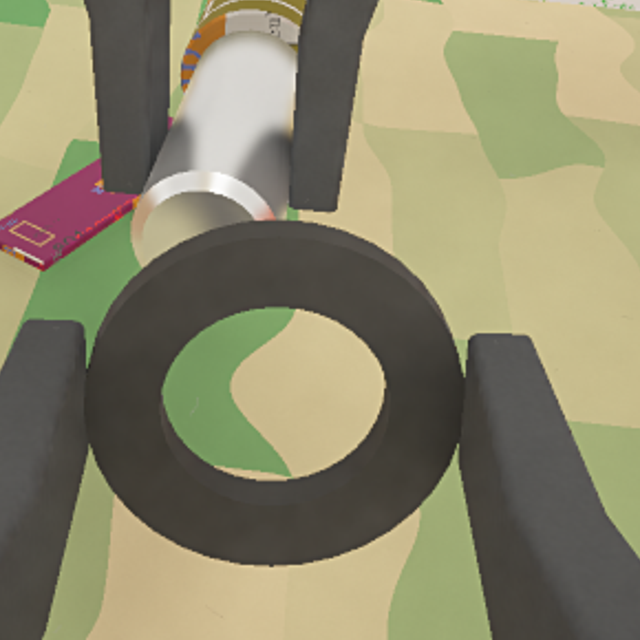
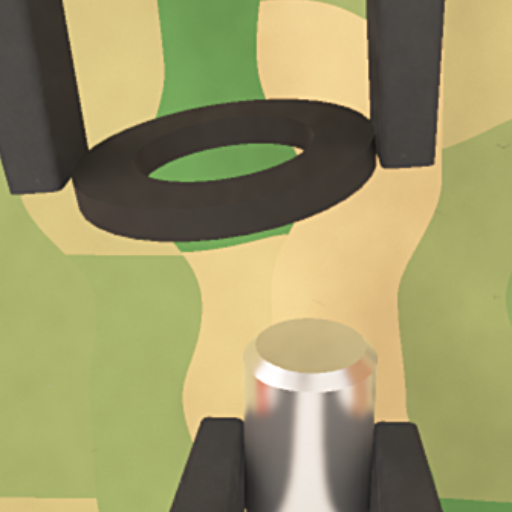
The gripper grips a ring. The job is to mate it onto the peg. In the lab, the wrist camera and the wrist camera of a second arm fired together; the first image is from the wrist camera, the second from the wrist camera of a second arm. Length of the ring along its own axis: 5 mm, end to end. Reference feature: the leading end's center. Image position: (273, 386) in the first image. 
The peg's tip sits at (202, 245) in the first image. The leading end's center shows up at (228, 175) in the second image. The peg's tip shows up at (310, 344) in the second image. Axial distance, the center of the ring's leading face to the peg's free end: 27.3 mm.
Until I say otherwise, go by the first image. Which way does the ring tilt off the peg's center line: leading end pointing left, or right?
left
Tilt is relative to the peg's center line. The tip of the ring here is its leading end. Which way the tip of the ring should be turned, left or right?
It should be turned to the right.
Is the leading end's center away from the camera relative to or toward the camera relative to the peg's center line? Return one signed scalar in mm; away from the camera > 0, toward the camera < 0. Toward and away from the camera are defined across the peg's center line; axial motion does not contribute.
0.2
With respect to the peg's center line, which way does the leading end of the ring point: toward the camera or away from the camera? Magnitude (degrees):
away, 5 degrees
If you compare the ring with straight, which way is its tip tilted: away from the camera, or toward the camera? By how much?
Away from the camera, 5 degrees
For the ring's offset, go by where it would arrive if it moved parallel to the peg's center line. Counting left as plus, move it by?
13.1 mm
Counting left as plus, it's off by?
-13.1 mm
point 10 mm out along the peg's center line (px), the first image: (191, 283)
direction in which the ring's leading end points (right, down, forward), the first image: [-0.02, -0.30, 0.95]
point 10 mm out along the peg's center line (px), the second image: (311, 287)
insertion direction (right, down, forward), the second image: [-0.01, 0.92, 0.38]
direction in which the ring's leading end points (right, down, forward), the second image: [0.13, 0.89, 0.43]
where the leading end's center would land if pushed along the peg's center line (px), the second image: (231, 335)
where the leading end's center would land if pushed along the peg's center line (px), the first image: (292, 268)
